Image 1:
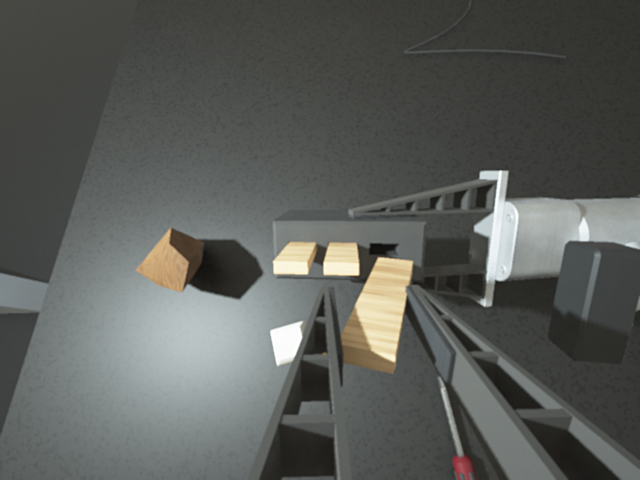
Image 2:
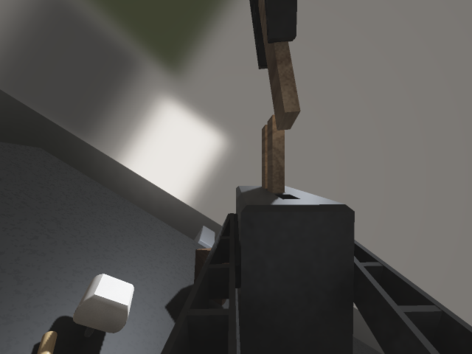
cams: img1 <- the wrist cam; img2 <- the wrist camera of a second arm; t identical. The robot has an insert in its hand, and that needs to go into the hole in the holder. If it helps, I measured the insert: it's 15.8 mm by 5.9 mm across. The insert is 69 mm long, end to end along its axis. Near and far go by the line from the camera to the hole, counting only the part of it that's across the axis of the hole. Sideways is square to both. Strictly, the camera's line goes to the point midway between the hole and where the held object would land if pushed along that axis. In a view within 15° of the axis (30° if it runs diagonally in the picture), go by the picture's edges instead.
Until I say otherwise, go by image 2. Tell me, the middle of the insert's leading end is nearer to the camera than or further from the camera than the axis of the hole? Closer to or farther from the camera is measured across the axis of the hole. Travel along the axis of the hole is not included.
Nearer

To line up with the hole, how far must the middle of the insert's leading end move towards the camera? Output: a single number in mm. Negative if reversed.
-1.6

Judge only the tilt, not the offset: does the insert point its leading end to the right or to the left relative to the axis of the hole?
Right

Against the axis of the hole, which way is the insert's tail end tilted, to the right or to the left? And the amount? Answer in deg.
Left, 8 degrees

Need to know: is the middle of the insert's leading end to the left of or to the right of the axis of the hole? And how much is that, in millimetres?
Right, 0.5 mm

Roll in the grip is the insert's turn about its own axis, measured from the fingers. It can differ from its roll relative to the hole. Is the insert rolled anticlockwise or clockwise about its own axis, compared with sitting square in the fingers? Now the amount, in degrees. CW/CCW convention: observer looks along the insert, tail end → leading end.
Anticlockwise, 1 degree

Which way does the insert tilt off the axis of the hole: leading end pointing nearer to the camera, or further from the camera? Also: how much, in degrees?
Nearer, 13 degrees

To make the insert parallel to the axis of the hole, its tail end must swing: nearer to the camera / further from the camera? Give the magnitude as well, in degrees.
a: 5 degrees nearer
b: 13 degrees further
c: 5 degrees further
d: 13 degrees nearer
d

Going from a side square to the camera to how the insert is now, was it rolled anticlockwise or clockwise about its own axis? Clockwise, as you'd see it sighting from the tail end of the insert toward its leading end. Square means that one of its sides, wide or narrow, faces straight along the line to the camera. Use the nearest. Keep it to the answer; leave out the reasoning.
Anticlockwise

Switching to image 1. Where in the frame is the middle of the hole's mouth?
[384, 249]

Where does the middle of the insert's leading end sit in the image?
[395, 265]

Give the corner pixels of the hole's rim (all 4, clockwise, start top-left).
[369, 243], [399, 243], [398, 255], [369, 254]

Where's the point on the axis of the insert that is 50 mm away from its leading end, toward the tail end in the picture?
[376, 321]

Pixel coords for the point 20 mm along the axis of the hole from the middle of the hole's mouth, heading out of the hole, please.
[388, 258]

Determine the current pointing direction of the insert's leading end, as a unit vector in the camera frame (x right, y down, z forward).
[0.34, -0.29, 0.89]

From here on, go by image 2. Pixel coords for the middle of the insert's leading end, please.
[287, 121]

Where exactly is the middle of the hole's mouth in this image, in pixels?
[286, 196]

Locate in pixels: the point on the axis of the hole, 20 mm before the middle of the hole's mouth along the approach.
[286, 148]

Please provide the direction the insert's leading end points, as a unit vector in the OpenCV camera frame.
[0.10, 0.97, -0.22]

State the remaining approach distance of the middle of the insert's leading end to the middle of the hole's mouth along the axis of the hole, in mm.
30.7 mm

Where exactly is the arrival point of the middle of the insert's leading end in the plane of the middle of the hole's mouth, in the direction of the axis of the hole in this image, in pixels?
[287, 197]

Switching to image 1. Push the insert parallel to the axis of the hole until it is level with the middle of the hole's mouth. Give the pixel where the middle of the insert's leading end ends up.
[387, 249]
